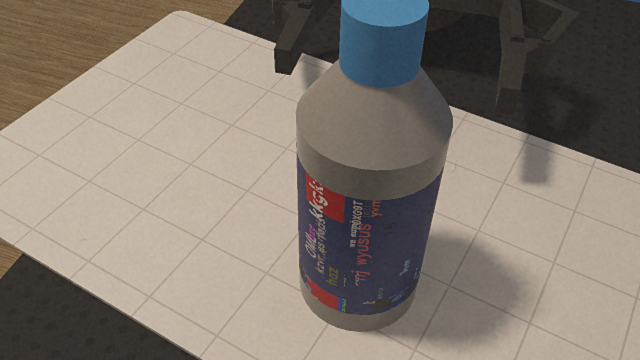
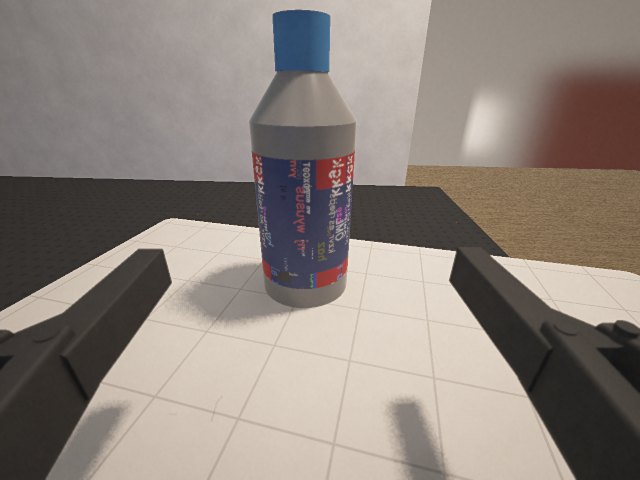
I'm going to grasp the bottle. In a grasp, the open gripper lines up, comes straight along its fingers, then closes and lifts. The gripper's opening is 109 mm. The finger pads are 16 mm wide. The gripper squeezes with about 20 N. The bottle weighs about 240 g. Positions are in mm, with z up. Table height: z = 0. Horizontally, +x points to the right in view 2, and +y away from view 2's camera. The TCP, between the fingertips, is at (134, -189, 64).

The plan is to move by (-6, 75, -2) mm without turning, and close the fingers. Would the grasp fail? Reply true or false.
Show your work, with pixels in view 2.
Open fingertips: (215, 202) and (394, 202)
Their height above the table: 63 mm
Way in: clear.
The fingers overlap it by 24 mm from their tips.
Width at the pads: 57 mm
Once gripped, the pads press on it about 10° from head-on.
Weight: about 240 g
Center of mass: (304, 196)
The pads can hold that.
Answer: false

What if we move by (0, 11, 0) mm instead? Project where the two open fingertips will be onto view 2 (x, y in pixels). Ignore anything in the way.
(180, 251) and (442, 250)

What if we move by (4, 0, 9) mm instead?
(174, 246) and (469, 245)

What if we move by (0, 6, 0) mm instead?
(175, 257) and (446, 256)

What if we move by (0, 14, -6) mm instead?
(185, 261) and (435, 259)

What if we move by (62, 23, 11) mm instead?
(331, 216) and (577, 215)

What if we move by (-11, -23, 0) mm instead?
(99, 305) and (448, 302)

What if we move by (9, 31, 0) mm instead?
(218, 230) and (446, 230)
